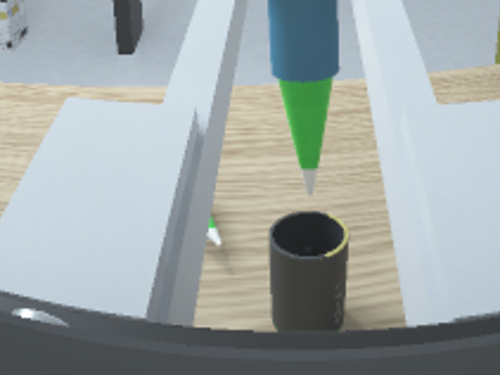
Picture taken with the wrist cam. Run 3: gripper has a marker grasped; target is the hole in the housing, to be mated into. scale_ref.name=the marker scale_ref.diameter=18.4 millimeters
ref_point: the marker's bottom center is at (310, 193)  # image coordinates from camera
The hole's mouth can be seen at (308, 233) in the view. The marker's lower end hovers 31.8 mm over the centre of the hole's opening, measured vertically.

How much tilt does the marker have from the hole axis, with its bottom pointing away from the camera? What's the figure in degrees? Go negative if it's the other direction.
-4
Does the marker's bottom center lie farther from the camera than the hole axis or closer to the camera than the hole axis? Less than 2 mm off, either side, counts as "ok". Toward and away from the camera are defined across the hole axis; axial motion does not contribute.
closer
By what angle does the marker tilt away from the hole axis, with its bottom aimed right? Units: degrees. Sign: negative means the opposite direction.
2
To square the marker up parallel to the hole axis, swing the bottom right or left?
left
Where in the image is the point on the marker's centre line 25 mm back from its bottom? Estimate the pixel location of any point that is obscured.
(307, 119)
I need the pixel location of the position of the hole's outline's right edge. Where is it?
(344, 233)
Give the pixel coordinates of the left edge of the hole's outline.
(272, 232)
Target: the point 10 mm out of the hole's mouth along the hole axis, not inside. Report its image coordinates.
(308, 212)
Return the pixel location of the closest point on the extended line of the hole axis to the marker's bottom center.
(309, 160)
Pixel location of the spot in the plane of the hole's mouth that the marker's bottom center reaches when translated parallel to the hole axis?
(309, 269)
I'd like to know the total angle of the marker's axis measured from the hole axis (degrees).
4
